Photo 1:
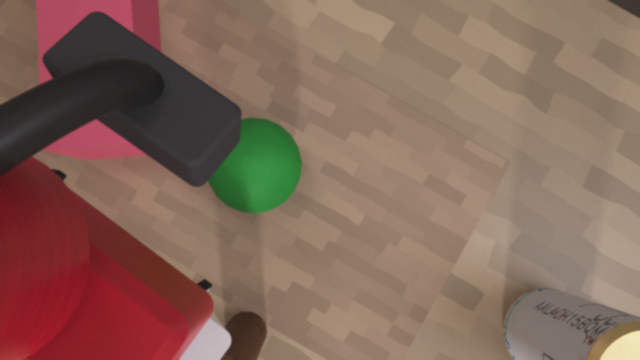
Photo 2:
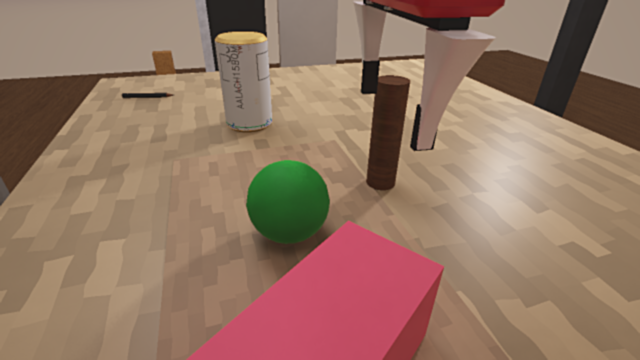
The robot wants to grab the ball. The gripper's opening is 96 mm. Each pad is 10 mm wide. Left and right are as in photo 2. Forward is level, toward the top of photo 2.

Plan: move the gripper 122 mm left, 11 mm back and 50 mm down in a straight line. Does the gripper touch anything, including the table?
No.
